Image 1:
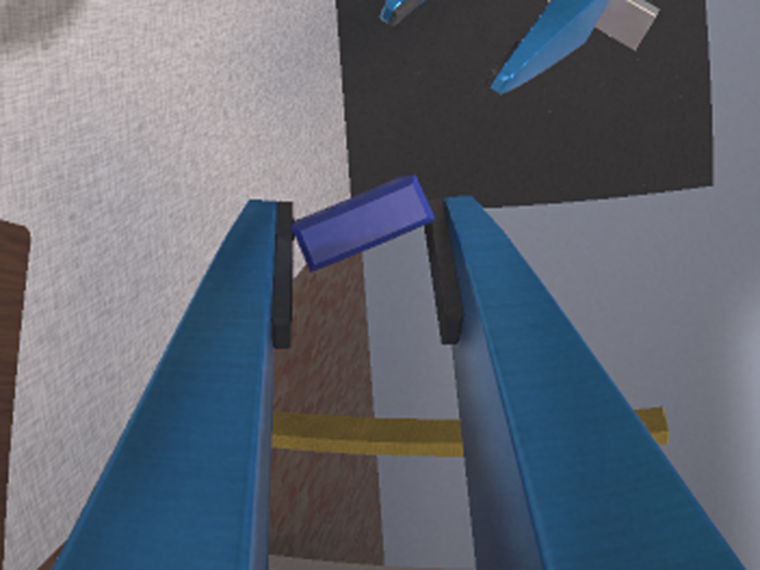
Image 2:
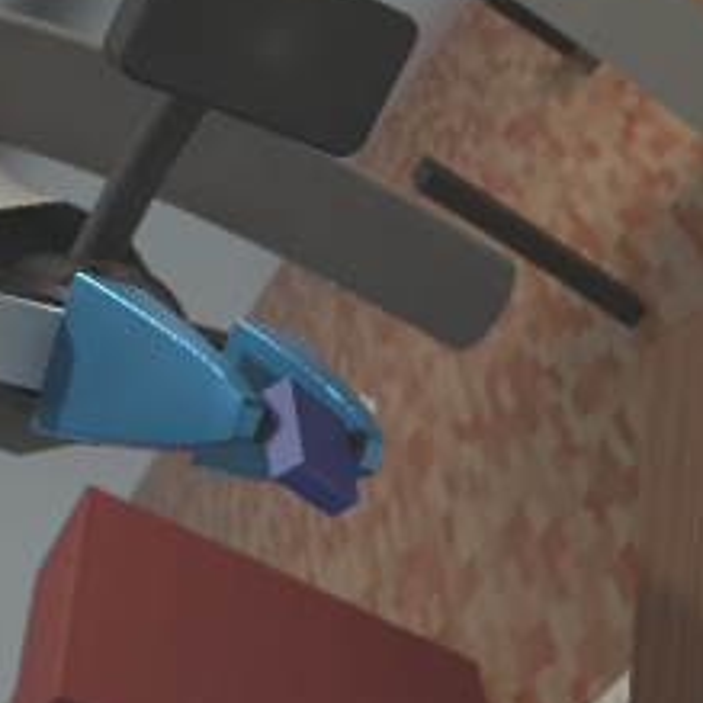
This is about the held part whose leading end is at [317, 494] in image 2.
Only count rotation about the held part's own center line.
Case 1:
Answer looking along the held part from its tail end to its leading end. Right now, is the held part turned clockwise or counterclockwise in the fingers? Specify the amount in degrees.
22.5° counterclockwise
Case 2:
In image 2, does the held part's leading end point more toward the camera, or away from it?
Toward
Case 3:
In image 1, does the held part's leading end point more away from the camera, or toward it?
Away
